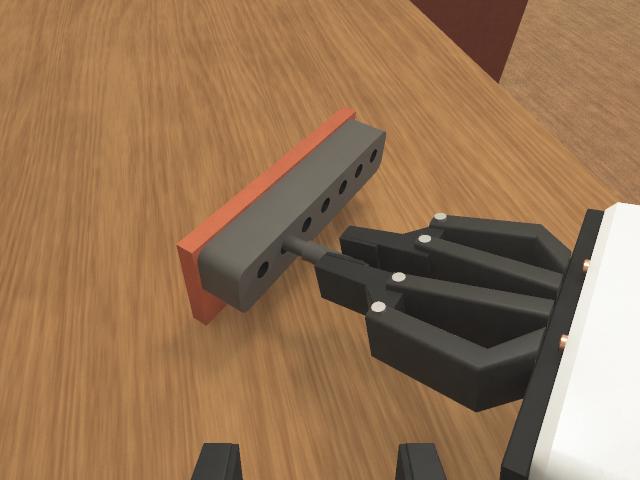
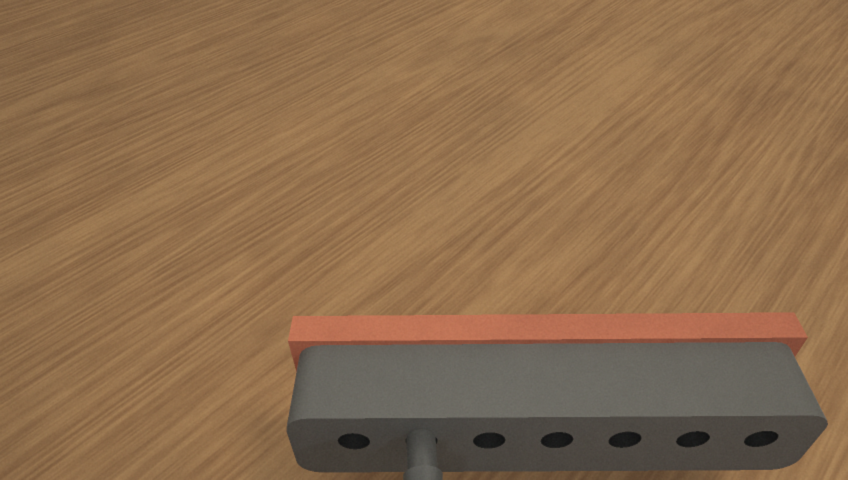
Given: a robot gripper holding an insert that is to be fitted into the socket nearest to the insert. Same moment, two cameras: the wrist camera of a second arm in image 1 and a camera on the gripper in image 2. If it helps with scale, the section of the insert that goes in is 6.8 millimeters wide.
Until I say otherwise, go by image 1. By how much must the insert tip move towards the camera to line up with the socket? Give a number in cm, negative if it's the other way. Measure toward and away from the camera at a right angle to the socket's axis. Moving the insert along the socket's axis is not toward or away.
-0.2
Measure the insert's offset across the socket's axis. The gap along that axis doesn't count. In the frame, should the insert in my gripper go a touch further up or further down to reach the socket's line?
down
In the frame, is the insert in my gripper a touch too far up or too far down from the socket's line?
up
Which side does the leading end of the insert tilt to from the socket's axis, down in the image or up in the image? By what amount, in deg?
Down, 4°
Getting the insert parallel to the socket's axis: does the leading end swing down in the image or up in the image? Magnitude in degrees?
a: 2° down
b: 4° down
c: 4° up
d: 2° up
c
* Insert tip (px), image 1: x=286, y=242
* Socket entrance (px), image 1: x=285, y=246
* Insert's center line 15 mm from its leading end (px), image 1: x=317, y=255
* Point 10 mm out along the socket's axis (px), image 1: x=305, y=256
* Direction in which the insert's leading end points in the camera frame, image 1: [-0.87, -0.35, 0.34]
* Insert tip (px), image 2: x=420, y=436
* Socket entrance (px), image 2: x=421, y=441
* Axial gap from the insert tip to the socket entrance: 0.0 cm
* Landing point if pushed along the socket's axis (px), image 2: x=420, y=435
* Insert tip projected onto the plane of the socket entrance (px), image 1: x=285, y=241
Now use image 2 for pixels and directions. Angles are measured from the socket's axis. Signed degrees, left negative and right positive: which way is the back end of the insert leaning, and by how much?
+3°
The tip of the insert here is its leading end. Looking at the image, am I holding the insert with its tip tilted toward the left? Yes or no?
Yes
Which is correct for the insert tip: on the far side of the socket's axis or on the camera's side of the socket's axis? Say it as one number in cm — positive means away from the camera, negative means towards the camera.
-0.3
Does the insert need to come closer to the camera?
No.
